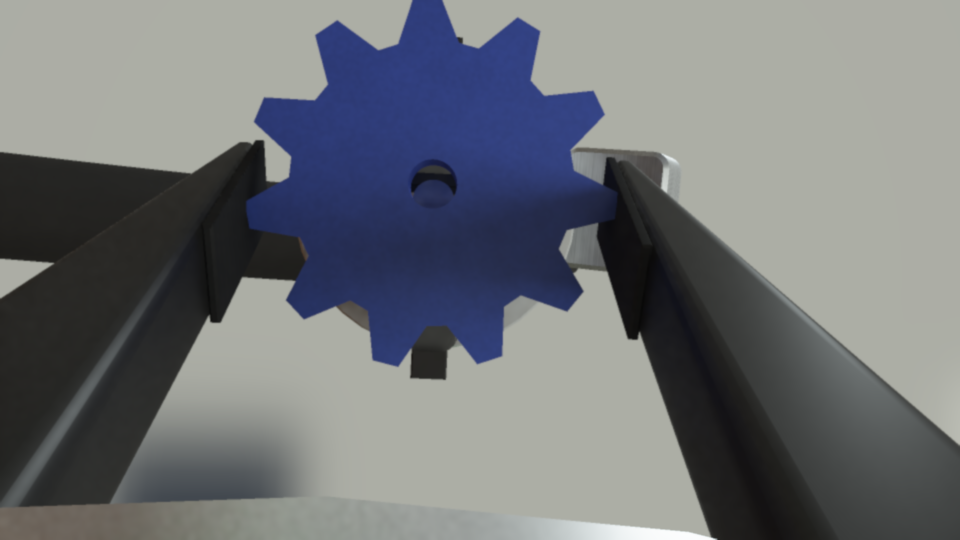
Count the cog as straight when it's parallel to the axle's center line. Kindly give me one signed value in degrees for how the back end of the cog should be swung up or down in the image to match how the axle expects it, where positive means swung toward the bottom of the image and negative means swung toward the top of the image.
-11°
